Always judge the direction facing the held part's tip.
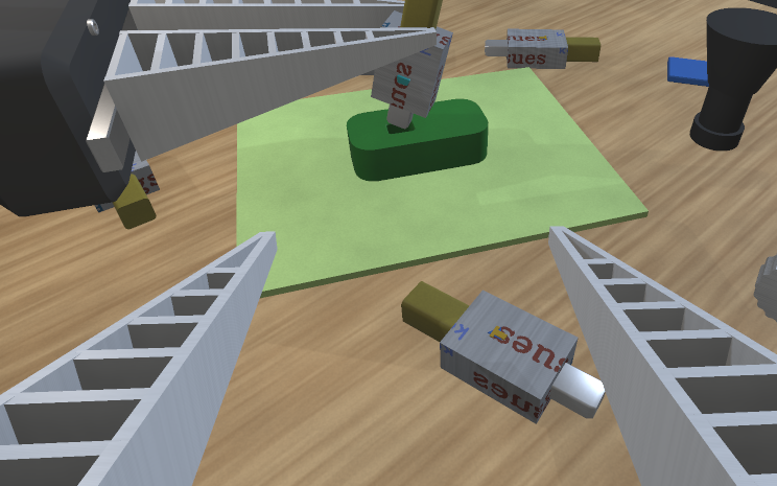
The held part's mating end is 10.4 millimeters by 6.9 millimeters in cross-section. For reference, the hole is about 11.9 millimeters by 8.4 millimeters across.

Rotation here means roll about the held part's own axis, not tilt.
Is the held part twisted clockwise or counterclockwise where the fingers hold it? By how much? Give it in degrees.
Counterclockwise, 31°
